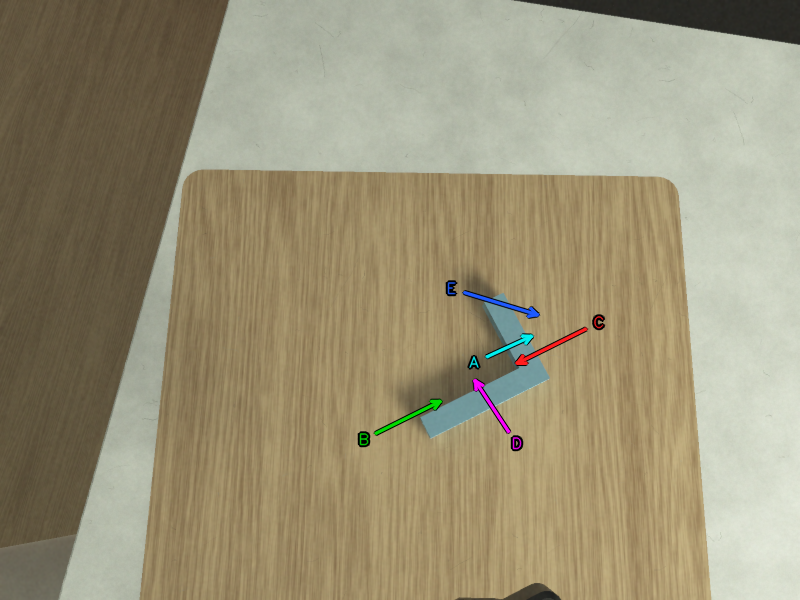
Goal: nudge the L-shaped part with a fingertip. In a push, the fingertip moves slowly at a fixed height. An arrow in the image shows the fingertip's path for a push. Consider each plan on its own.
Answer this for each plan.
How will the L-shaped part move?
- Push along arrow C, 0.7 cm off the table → It slides along with almost no turn.
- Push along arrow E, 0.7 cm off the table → It slides, and turns clockwise by about 35° (seen from above).
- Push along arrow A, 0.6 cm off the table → It slides, and turns clockwise by about 5° (seen from above).
